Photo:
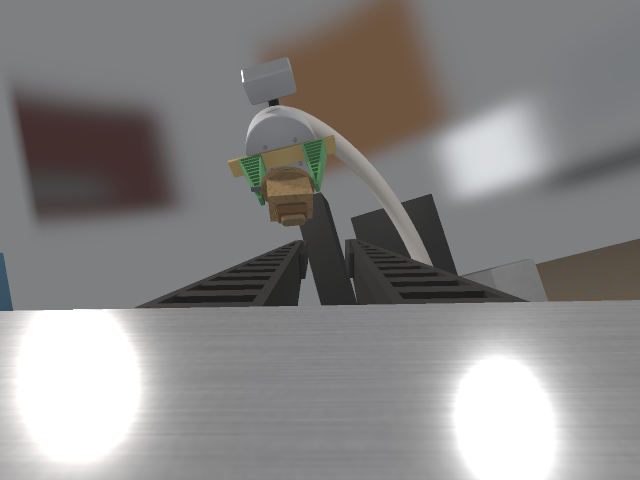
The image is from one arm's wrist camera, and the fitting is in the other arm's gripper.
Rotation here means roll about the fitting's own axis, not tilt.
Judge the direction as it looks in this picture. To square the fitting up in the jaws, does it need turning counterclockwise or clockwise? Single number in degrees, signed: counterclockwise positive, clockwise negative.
12
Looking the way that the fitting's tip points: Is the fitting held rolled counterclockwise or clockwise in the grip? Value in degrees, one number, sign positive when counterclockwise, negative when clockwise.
12
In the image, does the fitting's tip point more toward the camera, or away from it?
Toward
